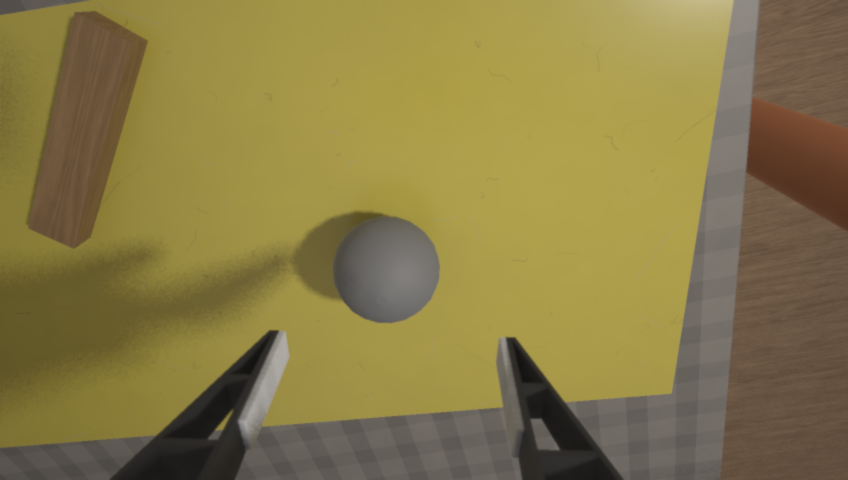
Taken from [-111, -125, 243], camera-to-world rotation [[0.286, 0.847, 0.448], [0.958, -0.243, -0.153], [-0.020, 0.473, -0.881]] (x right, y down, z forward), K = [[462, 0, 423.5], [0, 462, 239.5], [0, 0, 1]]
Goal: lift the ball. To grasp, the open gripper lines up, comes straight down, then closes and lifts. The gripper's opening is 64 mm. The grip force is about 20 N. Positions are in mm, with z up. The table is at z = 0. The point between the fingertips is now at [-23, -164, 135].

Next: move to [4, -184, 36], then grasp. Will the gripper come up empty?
No

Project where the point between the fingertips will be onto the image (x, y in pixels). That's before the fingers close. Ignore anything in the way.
[386, 265]

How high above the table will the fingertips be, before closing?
36 mm

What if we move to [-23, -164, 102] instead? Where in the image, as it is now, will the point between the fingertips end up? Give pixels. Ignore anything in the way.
[399, 286]

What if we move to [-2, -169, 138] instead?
[394, 403]
